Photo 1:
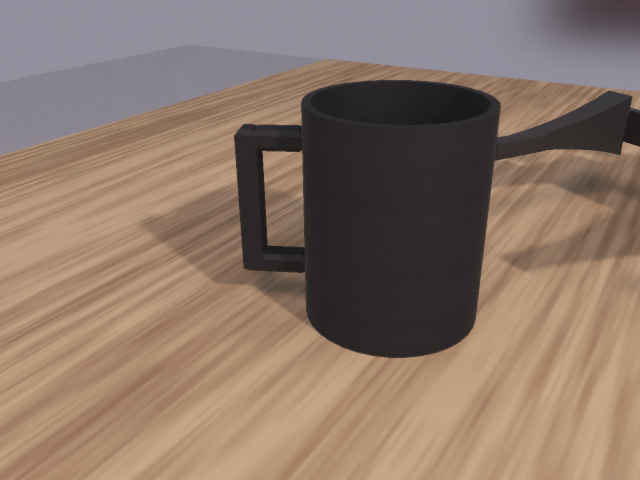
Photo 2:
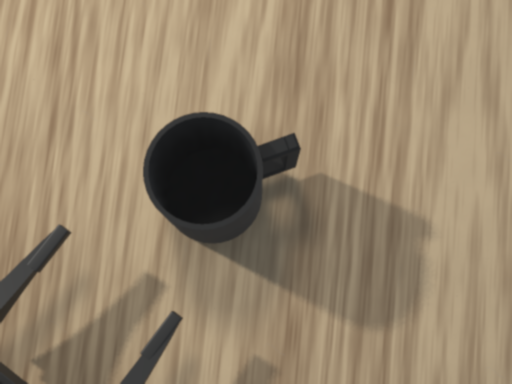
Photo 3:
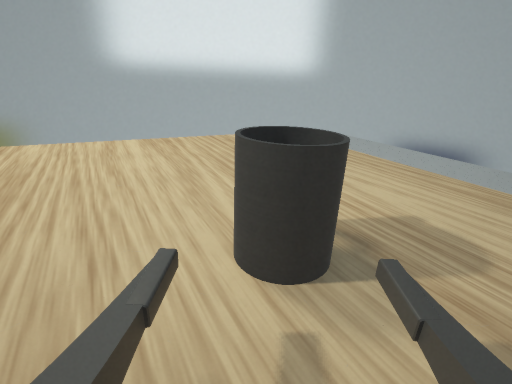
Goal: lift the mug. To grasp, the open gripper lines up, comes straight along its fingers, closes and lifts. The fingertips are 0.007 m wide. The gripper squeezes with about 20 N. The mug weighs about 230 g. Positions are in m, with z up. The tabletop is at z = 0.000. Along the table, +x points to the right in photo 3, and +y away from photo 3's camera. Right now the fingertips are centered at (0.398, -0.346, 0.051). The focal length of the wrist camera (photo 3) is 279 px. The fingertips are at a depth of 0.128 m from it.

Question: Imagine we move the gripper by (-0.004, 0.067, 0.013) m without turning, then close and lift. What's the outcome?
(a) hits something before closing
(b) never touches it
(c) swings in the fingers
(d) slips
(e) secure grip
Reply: a

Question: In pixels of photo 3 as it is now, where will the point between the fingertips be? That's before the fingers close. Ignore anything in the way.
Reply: (264, 185)

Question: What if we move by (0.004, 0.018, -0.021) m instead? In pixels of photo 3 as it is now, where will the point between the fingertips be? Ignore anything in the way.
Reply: (279, 275)

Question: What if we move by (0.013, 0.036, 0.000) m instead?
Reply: (295, 226)
